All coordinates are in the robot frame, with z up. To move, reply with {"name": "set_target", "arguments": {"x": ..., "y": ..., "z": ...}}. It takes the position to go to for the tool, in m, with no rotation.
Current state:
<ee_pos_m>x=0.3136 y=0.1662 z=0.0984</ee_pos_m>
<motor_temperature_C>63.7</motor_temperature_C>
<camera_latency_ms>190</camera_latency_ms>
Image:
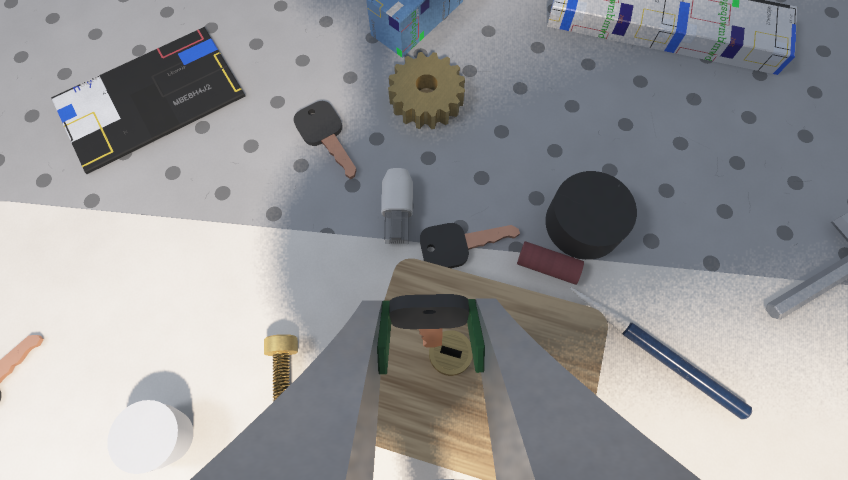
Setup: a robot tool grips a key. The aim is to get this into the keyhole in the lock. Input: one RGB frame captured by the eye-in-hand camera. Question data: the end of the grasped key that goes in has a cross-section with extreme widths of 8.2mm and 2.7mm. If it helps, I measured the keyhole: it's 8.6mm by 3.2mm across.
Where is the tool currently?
x=0.3136 y=0.1662 z=0.0984
